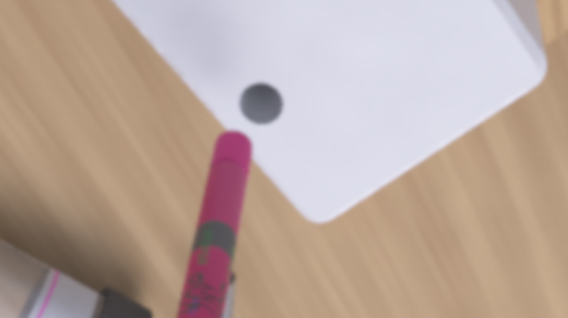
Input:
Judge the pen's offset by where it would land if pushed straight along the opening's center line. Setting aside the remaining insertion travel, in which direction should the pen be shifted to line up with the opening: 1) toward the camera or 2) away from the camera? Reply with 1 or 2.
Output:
1

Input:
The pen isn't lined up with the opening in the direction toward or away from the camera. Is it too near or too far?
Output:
Too far

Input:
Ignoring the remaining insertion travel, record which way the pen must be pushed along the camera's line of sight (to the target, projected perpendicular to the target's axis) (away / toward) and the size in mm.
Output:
Toward, 3.3 mm

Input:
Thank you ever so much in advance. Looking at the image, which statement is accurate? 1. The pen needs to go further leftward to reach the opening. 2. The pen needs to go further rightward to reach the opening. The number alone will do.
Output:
2

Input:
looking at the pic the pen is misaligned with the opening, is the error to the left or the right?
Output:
to the left

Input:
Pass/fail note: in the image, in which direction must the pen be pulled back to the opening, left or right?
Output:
Right
